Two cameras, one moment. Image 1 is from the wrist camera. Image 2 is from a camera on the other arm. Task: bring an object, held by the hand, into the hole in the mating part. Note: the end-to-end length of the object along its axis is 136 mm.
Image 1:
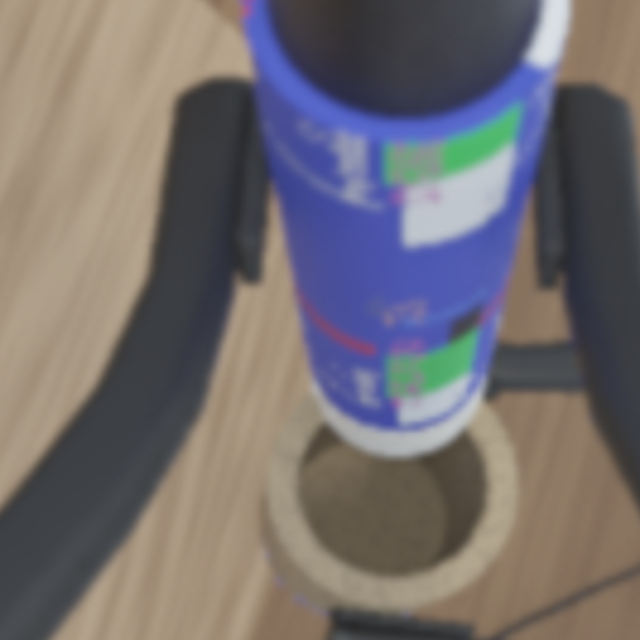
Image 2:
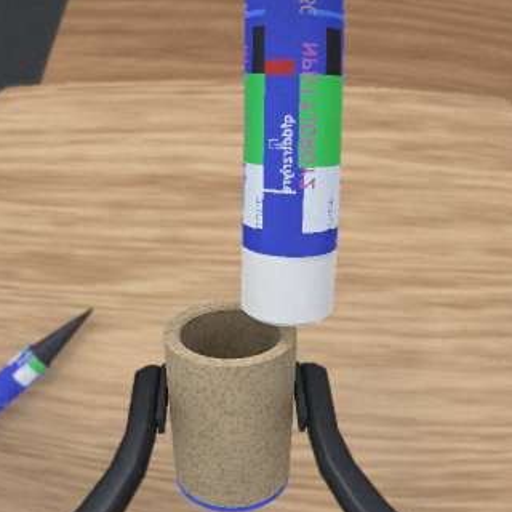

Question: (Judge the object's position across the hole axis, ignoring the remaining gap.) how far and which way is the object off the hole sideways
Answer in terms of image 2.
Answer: 11.2 mm right
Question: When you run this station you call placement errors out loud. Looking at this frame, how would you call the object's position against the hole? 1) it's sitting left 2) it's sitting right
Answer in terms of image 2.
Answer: 2
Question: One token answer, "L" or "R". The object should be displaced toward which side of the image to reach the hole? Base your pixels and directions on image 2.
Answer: L
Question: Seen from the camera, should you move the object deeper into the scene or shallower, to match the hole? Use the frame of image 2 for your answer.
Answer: Shallower
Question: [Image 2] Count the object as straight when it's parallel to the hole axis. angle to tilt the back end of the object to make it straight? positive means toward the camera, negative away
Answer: +6°
